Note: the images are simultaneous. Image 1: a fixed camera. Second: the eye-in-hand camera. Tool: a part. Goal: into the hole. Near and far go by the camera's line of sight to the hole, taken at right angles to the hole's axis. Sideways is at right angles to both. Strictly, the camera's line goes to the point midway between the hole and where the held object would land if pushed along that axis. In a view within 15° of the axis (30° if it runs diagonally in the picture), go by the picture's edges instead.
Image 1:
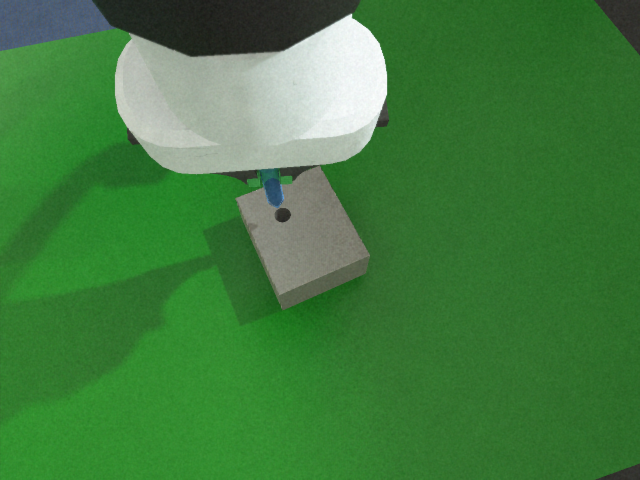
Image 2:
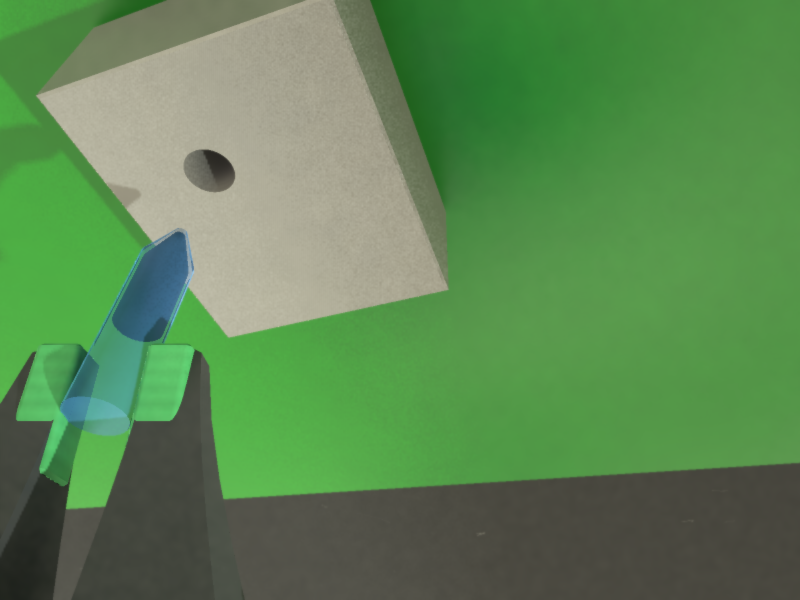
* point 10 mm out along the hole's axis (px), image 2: [196, 203]
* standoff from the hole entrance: 15.1 mm
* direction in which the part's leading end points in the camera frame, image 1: [0.03, 0.44, 0.90]
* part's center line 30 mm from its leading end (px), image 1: [270, 175]
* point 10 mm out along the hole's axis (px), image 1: [281, 206]
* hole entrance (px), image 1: [282, 214]
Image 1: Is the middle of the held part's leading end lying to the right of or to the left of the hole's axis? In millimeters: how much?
left, 2.2 mm
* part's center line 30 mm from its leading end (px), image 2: [119, 365]
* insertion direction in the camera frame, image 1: [0.00, 0.43, 0.90]
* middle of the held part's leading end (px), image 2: [181, 232]
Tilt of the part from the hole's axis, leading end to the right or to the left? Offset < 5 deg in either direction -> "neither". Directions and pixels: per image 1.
neither
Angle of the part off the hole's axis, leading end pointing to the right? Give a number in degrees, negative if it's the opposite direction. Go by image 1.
+2
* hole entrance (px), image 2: [209, 171]
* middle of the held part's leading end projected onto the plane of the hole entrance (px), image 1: [279, 219]
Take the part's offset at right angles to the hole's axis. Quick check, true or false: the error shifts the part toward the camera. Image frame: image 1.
True
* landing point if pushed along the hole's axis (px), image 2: [201, 182]
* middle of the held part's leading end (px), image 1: [277, 206]
